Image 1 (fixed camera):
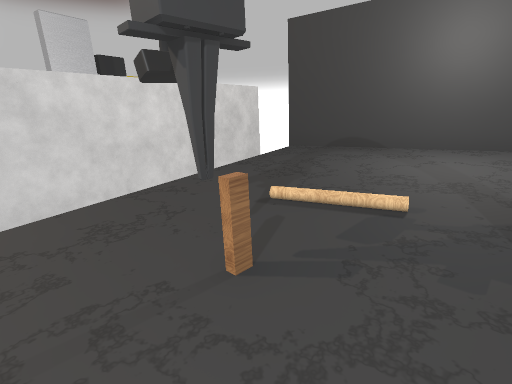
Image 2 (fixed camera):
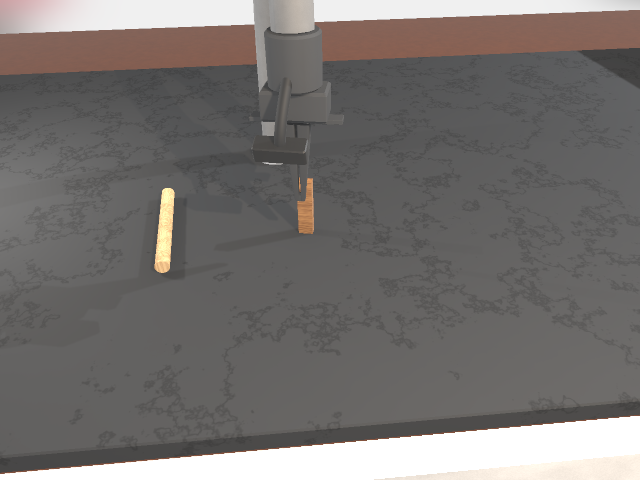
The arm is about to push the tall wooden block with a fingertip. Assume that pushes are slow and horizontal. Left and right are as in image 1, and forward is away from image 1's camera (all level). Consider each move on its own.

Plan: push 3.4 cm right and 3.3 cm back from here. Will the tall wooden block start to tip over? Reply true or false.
true

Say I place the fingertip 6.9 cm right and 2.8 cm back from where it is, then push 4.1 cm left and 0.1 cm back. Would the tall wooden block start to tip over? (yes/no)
yes

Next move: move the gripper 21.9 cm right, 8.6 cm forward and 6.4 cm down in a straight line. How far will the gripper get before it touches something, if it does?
All the way
